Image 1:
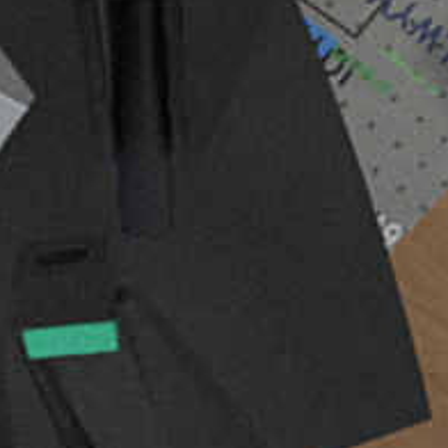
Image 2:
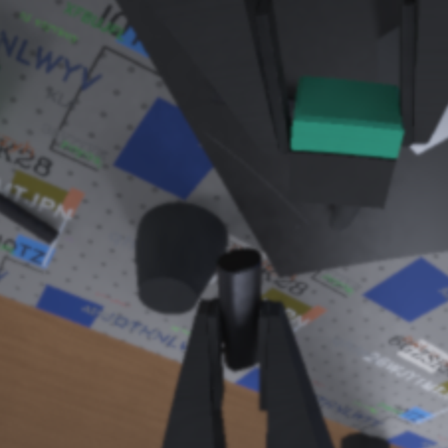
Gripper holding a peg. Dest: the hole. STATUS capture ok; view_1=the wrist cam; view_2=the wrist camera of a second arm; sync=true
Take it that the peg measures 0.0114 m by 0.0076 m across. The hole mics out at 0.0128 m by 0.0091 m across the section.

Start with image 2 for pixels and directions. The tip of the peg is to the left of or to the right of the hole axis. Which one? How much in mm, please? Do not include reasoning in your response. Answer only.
Left, 21.9 mm

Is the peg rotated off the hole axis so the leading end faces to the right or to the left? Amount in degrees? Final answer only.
Right, 1°

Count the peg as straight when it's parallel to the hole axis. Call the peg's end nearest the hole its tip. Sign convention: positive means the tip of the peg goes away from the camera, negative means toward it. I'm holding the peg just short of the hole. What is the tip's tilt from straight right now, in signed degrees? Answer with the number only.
-2

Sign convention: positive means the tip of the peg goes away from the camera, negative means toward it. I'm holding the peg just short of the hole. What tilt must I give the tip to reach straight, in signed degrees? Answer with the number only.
2

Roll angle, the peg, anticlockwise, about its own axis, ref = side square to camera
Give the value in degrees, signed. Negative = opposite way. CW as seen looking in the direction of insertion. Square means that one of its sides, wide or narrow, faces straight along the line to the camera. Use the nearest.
-16

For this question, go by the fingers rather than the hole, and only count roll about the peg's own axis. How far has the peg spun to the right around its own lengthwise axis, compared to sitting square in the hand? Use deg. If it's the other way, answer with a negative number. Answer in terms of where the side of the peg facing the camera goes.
22

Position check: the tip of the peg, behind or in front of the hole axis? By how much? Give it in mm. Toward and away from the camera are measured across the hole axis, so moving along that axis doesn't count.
In front, 16.7 mm

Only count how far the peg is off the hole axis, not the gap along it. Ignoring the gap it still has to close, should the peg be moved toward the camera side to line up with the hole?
No

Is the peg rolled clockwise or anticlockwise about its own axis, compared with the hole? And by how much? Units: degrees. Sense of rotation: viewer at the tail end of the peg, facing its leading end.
Clockwise, 22°

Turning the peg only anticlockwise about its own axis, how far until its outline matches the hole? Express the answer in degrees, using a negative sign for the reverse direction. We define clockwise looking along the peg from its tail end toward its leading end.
22
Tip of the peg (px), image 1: [147, 231]
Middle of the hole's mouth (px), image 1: [62, 255]
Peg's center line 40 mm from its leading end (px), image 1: [138, 41]
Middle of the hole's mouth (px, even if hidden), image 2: [336, 179]
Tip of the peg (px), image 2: [239, 259]
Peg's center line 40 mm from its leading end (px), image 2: [241, 344]
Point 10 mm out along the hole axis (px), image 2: [332, 208]
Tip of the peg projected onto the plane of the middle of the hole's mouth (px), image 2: [238, 223]
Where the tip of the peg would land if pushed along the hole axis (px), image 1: [151, 282]
